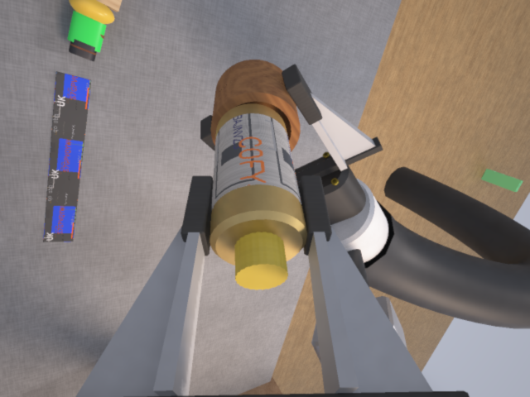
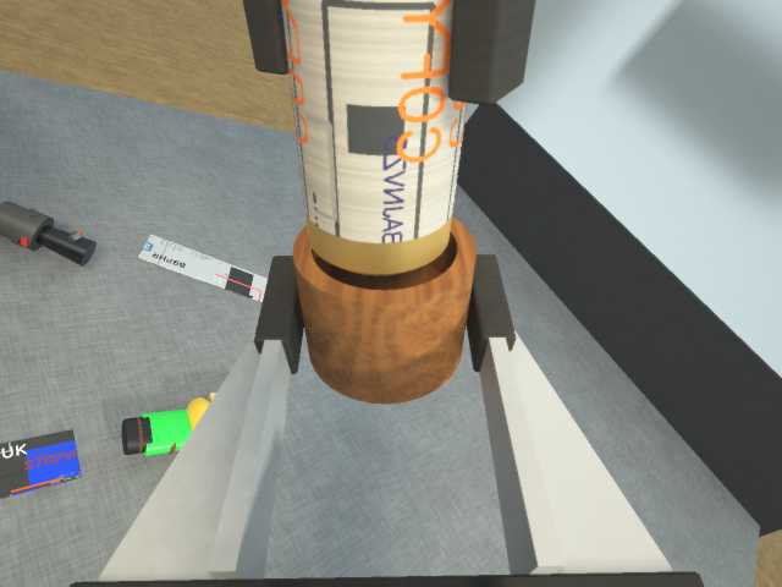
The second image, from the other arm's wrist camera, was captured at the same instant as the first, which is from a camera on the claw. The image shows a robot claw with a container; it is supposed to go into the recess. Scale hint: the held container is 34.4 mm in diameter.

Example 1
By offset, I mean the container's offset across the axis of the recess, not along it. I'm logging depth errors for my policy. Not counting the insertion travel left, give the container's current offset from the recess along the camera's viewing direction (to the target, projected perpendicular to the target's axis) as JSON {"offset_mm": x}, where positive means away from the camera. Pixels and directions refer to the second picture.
{"offset_mm": 2.0}
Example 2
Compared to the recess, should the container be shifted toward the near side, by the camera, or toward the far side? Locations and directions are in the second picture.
Toward the near side, 2.0 mm.
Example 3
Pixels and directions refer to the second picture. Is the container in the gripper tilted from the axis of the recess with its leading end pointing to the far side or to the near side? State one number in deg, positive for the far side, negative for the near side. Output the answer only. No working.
+1
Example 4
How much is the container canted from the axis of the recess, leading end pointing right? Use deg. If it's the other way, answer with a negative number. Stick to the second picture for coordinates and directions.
-1
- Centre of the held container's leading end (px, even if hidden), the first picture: [251, 132]
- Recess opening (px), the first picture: [255, 133]
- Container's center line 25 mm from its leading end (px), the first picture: [253, 166]
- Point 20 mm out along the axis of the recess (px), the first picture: [257, 159]
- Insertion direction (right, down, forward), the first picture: [-0.05, -0.74, 0.67]
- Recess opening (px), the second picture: [384, 244]
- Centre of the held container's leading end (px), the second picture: [378, 237]
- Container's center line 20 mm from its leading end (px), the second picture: [379, 160]
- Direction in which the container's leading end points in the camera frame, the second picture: [-0.03, 0.76, 0.65]
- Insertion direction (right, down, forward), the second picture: [0.00, 0.77, 0.64]
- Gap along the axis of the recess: 0.06 cm
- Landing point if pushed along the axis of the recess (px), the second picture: [378, 239]
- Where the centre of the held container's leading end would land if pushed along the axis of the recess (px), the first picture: [251, 132]
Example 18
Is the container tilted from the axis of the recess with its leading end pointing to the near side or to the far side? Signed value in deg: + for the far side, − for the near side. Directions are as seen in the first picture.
0
